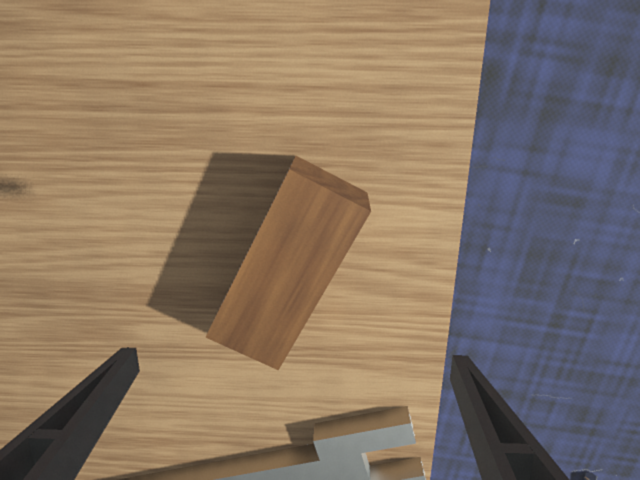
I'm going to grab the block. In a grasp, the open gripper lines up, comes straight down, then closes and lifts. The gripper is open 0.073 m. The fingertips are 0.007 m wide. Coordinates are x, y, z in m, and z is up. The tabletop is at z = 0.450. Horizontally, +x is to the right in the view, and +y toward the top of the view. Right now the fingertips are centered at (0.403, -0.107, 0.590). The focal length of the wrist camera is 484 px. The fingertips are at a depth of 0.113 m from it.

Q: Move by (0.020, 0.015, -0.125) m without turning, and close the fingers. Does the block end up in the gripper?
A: No

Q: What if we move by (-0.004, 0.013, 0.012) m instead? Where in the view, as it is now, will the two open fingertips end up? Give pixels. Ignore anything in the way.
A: (89, 338) and (451, 346)

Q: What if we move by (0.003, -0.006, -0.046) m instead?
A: (203, 292) and (426, 297)

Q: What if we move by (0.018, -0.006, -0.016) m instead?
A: (230, 346) and (505, 353)

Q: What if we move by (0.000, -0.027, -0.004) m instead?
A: (157, 437) and (438, 446)
